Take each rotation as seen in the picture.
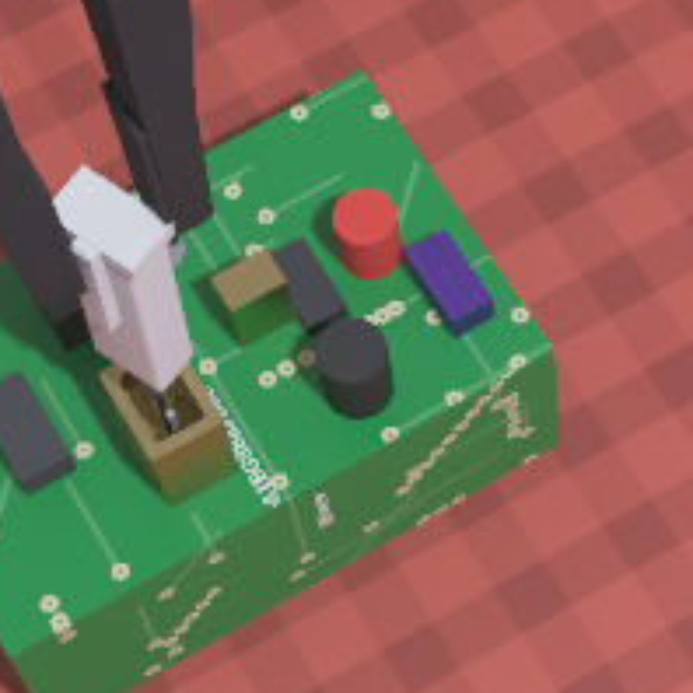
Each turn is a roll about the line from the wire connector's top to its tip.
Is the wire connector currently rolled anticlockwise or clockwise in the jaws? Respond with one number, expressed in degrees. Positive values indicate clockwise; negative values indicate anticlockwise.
-24
